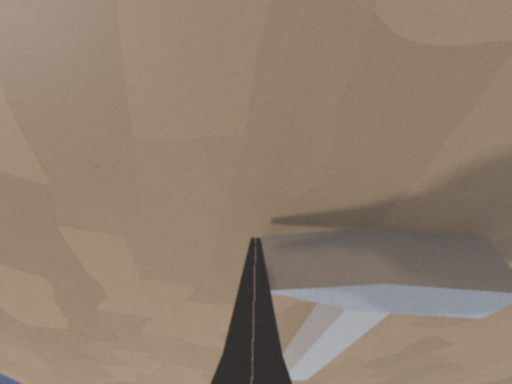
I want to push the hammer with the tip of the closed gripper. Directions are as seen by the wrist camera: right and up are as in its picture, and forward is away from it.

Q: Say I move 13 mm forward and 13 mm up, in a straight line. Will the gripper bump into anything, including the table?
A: Yes.

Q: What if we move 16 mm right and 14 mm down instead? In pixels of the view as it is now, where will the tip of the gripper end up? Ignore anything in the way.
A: (290, 270)

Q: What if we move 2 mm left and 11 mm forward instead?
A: (251, 235)

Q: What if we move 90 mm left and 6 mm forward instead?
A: (64, 237)
